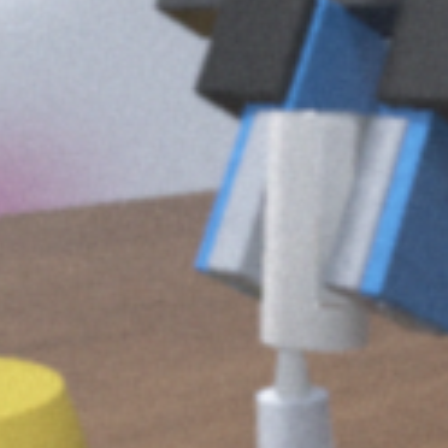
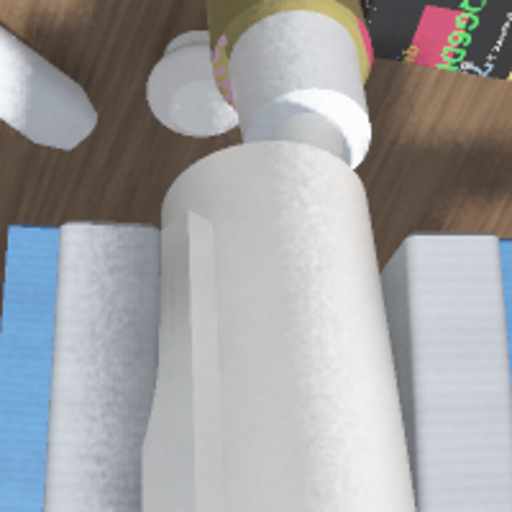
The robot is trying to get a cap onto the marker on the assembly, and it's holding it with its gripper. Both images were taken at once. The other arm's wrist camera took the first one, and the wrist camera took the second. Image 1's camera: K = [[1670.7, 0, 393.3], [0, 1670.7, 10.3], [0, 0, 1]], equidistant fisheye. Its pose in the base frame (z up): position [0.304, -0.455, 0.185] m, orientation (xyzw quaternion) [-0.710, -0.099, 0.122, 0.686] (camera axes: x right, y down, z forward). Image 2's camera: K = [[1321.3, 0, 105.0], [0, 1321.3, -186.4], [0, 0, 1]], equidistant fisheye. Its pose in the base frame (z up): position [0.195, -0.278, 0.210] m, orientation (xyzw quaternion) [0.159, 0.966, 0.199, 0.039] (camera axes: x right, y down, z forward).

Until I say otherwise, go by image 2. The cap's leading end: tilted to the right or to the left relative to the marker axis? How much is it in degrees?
Right, 2°
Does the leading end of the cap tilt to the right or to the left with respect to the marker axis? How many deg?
Right, 2°
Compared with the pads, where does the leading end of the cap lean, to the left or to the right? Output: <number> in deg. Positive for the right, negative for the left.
0
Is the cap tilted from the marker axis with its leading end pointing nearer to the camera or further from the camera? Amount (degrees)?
Nearer, 6°
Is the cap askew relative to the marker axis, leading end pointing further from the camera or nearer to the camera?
Nearer
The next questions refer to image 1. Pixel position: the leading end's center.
(315, 343)
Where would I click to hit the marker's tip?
(291, 347)
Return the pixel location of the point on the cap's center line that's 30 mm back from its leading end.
(322, 161)
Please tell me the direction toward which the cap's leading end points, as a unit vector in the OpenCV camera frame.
[-0.04, 1.00, -0.05]
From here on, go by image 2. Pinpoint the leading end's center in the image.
(264, 211)
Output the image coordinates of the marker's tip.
(318, 197)
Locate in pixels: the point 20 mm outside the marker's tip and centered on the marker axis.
(349, 365)
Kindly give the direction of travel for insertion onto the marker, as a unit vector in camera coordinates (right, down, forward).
[0.01, -0.40, 0.92]
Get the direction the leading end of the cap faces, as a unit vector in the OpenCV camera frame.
[0.03, -0.50, 0.87]
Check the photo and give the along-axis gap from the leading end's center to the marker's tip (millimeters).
1.1 mm
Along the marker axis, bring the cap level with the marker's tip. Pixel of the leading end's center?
(263, 203)
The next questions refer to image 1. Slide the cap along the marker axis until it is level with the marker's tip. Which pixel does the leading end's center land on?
(315, 350)
